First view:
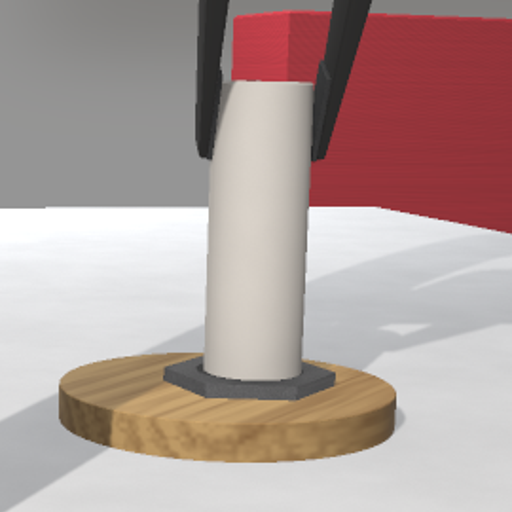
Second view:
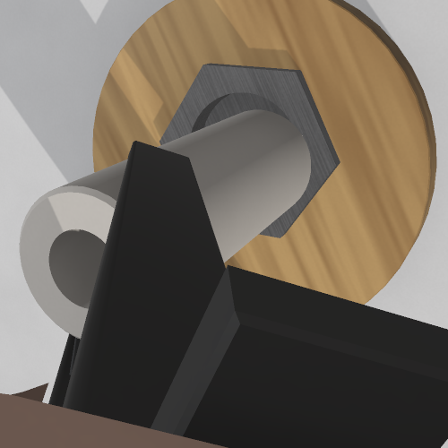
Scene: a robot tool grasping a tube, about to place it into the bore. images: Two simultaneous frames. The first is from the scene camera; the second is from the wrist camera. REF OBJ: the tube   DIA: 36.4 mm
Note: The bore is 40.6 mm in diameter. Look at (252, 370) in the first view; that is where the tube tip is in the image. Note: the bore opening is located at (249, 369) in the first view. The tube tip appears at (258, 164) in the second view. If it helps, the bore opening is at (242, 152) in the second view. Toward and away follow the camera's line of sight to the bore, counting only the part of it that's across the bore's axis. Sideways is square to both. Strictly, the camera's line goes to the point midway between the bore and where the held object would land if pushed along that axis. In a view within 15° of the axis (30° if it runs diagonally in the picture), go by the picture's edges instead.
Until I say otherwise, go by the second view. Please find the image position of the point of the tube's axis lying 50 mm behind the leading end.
(195, 202)

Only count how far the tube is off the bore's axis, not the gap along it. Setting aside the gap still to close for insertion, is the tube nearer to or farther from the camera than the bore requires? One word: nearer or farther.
nearer

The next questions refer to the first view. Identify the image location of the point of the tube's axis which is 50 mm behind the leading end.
(257, 236)

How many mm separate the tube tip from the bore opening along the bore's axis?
1.3 mm

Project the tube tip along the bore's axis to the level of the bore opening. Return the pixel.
(252, 373)

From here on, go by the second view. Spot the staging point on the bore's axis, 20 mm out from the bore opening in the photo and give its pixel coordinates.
(218, 165)

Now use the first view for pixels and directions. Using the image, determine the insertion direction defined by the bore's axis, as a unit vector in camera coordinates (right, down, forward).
[-0.02, 0.98, 0.19]

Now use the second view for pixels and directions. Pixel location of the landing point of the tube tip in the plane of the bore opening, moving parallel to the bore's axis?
(259, 163)

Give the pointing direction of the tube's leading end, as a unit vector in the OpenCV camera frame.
[0.48, -0.34, 0.81]

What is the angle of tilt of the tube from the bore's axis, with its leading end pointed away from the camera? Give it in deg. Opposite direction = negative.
0
